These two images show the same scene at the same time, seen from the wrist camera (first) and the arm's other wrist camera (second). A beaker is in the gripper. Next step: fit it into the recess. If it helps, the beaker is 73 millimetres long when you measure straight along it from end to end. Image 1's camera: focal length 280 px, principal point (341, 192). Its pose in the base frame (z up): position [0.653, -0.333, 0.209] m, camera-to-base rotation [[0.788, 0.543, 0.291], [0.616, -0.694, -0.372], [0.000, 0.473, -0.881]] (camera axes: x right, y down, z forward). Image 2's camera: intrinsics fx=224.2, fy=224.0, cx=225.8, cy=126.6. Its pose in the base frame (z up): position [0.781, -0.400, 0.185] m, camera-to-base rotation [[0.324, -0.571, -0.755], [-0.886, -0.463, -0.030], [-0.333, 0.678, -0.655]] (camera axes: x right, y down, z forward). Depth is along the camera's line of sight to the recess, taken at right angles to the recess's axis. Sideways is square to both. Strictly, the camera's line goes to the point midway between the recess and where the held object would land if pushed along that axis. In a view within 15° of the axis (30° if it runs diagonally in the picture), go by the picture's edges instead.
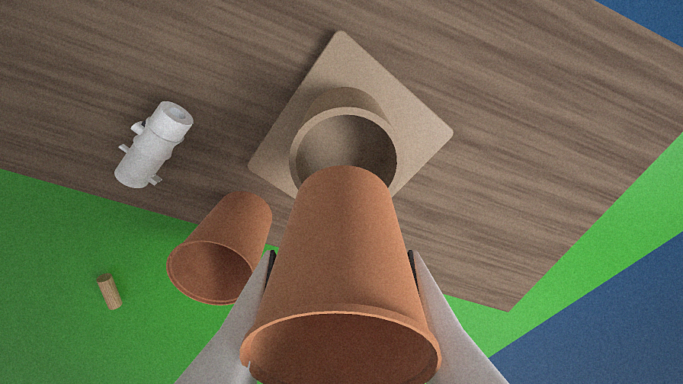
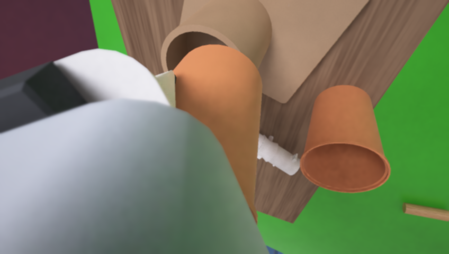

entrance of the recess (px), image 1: (346, 165)
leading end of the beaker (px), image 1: (343, 206)
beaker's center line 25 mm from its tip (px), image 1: (342, 243)
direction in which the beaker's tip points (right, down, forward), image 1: [0.02, -0.59, 0.81]
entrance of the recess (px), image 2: (203, 73)
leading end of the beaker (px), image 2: (219, 86)
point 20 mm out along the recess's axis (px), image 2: (189, 91)
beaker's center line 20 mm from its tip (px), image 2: (210, 108)
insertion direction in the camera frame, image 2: [0.33, -0.68, 0.66]
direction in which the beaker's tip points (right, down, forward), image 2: [0.20, -0.69, 0.70]
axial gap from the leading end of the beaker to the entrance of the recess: 14 mm
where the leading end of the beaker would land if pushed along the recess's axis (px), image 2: (227, 73)
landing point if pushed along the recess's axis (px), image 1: (343, 193)
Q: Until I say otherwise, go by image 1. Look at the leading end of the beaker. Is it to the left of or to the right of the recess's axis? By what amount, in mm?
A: 2 mm left
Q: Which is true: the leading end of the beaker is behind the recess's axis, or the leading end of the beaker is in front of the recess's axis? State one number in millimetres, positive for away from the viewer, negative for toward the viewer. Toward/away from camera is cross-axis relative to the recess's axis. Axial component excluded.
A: 16
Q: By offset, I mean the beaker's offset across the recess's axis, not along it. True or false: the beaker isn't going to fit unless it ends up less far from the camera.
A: True
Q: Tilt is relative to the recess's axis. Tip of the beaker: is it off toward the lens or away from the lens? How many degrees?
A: Toward the lens, 7.9°
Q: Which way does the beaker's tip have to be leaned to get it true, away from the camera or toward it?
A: Away
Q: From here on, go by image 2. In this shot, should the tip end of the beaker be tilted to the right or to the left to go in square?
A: It should be tilted to the right.
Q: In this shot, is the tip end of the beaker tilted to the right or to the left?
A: It's tilted to the left.
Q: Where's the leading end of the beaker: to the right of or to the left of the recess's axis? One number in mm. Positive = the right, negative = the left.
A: 12
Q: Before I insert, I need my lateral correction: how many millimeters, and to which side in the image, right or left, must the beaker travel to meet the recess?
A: 12 mm, left
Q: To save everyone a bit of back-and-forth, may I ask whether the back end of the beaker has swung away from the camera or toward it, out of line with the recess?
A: Toward
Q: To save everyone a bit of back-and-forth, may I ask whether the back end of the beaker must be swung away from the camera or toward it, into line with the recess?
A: Away
